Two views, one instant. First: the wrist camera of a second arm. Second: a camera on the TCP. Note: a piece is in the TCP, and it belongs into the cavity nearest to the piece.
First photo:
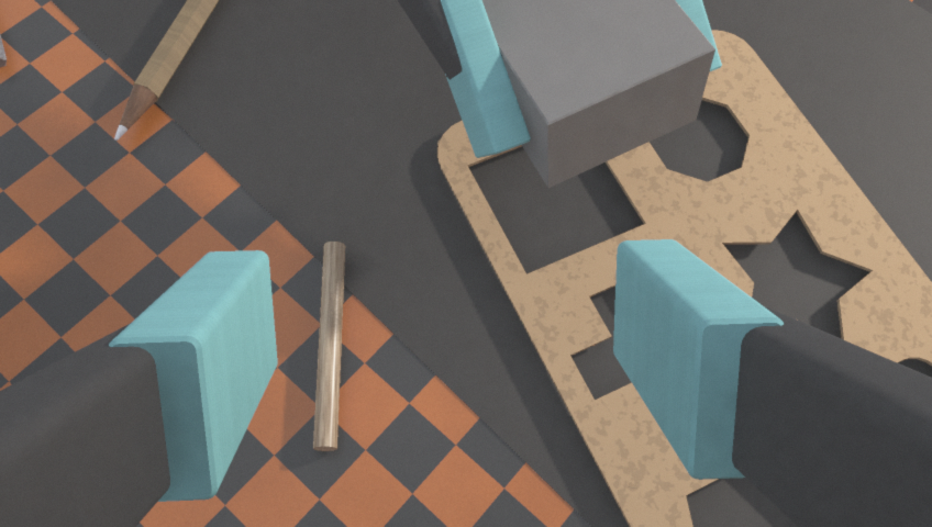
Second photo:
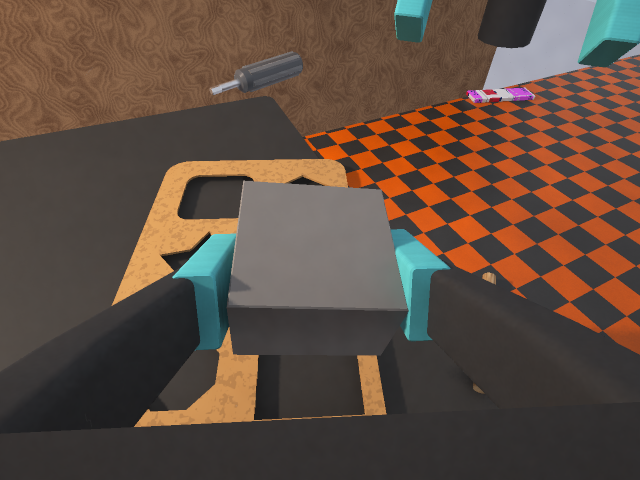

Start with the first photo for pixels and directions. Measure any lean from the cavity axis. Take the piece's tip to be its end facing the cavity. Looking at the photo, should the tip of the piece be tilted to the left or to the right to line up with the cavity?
To the left.
